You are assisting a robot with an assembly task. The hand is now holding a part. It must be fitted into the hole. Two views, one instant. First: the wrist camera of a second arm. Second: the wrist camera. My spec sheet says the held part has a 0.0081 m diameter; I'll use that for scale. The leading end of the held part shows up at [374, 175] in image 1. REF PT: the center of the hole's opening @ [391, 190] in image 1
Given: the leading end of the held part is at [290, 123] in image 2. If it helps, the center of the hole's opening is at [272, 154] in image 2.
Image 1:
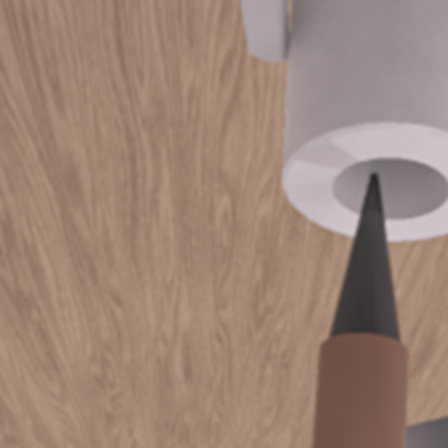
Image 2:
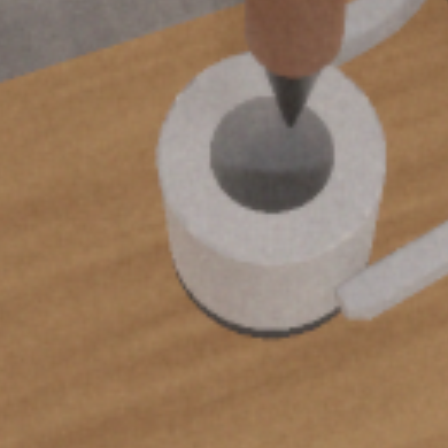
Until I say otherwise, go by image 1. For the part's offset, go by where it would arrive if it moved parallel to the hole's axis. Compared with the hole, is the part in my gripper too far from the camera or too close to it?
It's too close to the camera.
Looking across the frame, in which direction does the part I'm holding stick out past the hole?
To the left.
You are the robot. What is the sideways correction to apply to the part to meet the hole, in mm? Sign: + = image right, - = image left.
+1.6 mm
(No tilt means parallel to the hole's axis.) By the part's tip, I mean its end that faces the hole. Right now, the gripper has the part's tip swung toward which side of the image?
Right
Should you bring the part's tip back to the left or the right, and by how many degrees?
The left, 2°
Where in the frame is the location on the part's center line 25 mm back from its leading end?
[359, 426]
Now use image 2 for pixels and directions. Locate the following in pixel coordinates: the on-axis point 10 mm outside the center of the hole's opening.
[272, 111]
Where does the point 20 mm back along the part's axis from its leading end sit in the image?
[295, 20]
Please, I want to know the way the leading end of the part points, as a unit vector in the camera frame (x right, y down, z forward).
[-0.03, 0.28, 0.96]
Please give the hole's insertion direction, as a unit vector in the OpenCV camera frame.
[-0.02, 0.24, 0.97]
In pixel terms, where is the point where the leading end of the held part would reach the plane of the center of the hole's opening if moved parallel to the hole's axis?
[290, 124]
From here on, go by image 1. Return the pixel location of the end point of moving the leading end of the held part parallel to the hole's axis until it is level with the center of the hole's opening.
[374, 173]
